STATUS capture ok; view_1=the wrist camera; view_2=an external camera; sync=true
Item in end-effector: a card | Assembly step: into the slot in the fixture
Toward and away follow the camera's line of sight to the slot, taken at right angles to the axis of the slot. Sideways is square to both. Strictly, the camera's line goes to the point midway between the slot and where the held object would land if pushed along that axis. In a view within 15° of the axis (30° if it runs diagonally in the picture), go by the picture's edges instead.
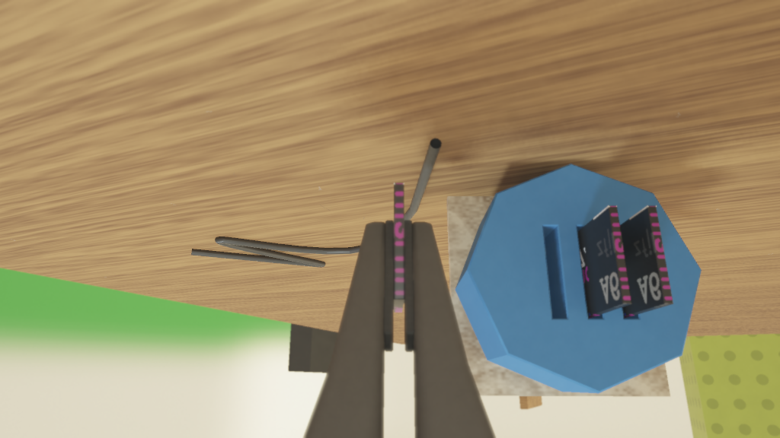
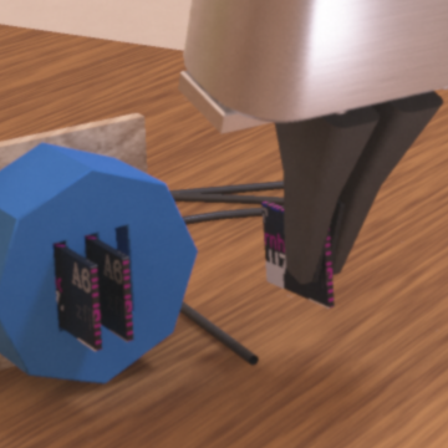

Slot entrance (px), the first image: [555, 270]
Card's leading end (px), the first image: [397, 265]
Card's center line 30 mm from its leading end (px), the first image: [399, 241]
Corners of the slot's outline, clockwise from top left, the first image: [543, 225], [557, 225], [567, 318], [552, 318]
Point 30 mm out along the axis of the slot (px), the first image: [597, 240]
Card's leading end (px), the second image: [266, 241]
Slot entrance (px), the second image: [124, 270]
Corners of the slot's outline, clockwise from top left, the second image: [115, 228], [128, 225], [133, 311], [121, 315]
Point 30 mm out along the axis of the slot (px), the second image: [179, 303]
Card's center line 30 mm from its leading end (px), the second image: [325, 265]
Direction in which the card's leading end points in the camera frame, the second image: [-0.60, -0.15, 0.78]
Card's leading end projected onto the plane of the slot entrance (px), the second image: [254, 235]
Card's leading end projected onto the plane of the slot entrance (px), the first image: [397, 271]

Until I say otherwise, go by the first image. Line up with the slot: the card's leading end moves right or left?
Right

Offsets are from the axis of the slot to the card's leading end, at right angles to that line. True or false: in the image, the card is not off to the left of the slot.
False

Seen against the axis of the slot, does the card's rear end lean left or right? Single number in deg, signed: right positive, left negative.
0

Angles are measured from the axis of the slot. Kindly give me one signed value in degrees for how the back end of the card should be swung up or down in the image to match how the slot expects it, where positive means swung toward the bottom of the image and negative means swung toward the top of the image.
-3°

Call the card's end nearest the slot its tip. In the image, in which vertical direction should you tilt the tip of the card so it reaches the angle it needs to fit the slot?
Down

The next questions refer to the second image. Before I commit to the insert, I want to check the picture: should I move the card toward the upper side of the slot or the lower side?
Move it toward the lower side in the picture.

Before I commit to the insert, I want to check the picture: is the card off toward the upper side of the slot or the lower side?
It's off toward the upper side in the picture.
